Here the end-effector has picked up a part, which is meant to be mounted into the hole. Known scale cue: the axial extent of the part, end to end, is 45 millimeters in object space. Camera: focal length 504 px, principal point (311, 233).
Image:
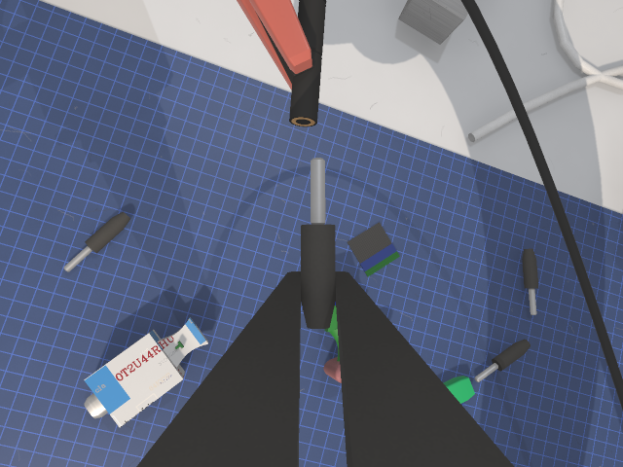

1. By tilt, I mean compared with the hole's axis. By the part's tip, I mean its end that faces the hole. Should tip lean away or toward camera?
away
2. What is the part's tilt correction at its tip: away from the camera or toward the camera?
The tip needs 4.6° away from the camera.
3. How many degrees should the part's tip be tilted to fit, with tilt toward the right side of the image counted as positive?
4.4°
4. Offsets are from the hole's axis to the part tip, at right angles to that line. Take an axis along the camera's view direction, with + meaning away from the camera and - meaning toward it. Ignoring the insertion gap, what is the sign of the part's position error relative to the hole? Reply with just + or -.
-
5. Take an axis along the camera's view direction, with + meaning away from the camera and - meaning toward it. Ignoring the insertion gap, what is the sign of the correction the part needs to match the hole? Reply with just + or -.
+
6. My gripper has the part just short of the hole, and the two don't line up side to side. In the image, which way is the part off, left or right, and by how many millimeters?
Right, 4.7 mm
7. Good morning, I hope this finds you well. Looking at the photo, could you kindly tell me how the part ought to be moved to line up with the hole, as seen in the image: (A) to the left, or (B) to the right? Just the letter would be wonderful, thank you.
A
